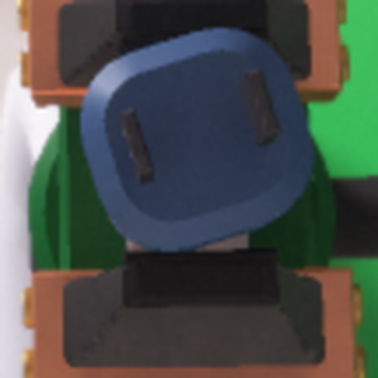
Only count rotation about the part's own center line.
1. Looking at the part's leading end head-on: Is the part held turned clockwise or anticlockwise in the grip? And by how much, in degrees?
Anticlockwise, 16 degrees

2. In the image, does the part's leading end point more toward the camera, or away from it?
Toward

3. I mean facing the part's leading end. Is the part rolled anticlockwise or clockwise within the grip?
Anticlockwise
